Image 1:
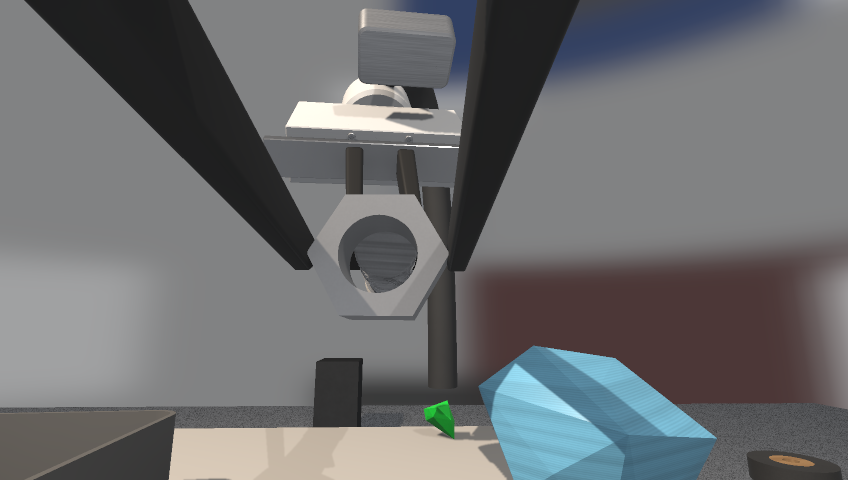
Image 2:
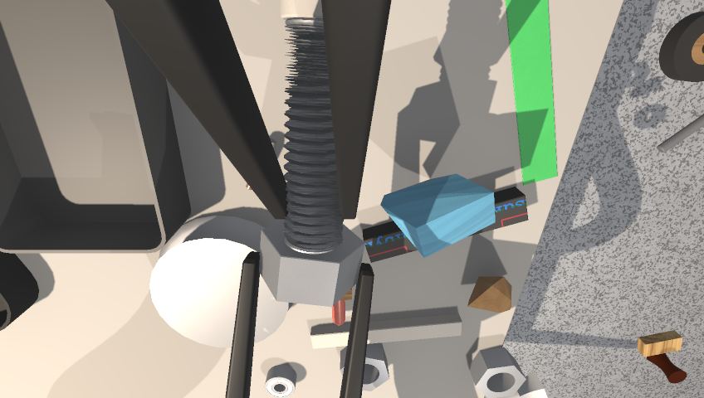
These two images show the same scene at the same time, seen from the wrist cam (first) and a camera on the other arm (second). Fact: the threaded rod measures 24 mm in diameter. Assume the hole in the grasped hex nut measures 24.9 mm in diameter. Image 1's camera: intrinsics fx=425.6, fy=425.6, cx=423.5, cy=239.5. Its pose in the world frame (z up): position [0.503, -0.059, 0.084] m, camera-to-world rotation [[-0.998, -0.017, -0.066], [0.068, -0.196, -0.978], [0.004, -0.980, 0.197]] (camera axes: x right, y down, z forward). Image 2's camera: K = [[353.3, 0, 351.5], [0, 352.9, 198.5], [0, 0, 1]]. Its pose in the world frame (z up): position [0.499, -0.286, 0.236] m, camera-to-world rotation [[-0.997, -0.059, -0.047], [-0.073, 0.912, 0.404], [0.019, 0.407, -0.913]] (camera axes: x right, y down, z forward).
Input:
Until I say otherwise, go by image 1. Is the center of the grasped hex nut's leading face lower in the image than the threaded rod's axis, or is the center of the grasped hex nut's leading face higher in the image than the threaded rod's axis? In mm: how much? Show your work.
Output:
Leading end at (384, 265), threaded rod at (385, 246)
Gap along the axis ≈ 1.9 mm
Pushed straight on, it lands at (384, 266)
Its miss has a component of 20.0 px toward the bottom of the picture
Scale that way ≈ 2.7 px/mm
Offset = 20.0 / 2.7 = 7.4 mm
So: Lower, 7.4 mm
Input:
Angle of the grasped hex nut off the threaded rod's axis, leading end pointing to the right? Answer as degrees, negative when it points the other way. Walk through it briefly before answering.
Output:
Leading end at (384, 265)
20 mm back along its center line: (377, 253)
If it were straight, that would be at (383, 253)
The difference has a component of 5.2 px to the left
At about 3.23 px/mm, that's 5.2 / 3.23 = 1.6 mm
Its back end leans asin(1.6 / 20) = 5° that way, so its leading end points to the right
So: 5
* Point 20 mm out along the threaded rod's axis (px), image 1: (384, 232)
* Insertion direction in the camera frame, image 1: [-0.07, 0.24, 0.97]
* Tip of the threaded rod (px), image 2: (313, 240)
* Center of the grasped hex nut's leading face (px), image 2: (313, 236)
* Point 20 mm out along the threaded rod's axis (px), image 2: (311, 282)
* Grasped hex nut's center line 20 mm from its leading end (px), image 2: (308, 275)
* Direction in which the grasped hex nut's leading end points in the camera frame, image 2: [0.15, -0.92, -0.35]
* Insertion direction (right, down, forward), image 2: [0.07, -0.93, -0.36]
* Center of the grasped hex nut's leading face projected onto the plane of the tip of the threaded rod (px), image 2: (314, 232)
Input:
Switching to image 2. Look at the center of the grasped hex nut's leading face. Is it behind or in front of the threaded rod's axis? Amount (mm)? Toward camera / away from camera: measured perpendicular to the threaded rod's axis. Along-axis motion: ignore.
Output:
Behind, 7.4 mm
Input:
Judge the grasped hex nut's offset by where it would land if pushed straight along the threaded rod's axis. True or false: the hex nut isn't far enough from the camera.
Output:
False
